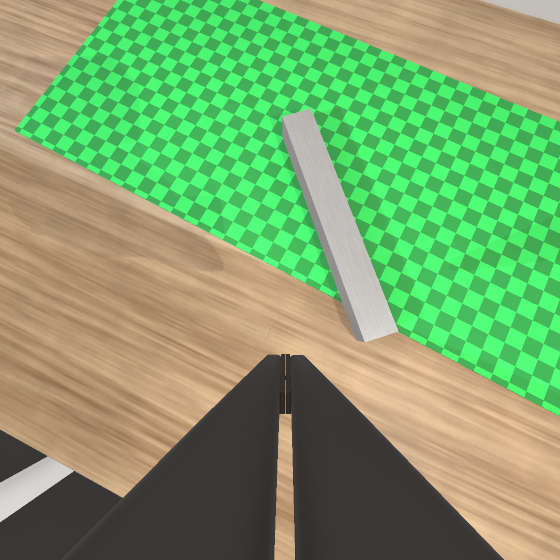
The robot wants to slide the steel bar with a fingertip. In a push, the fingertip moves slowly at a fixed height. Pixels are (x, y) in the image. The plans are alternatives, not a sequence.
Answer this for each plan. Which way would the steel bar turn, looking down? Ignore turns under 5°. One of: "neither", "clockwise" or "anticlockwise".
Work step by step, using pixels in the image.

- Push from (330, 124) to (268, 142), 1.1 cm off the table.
Center of mass: (332, 221)
Looking along the push, its line passes 8.9 cm right of the center of mass.
Pushing on the right turns it counterclockwise.
Answer: anticlockwise

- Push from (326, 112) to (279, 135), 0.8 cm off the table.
Center of mass: (332, 221)
Looking along the push, its line passes 9.7 cm right of the center of mass.
Pushing on the right turns it counterclockwise.
Answer: anticlockwise

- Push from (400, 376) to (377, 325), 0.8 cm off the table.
Center of mass: (332, 221)
The line of the push goes through the center of mass.
That leaves almost no lever to turn it.
Answer: neither

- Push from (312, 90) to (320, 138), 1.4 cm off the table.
Center of mass: (332, 221)
The line of the push goes through the center of mass.
That leaves almost no lever to turn it.
Answer: neither

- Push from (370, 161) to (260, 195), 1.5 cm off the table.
Center of mass: (332, 221)
Looking along the push, its line passes 4.1 cm right of the center of mass.
Pushing on the right turns it counterclockwise.
Answer: anticlockwise
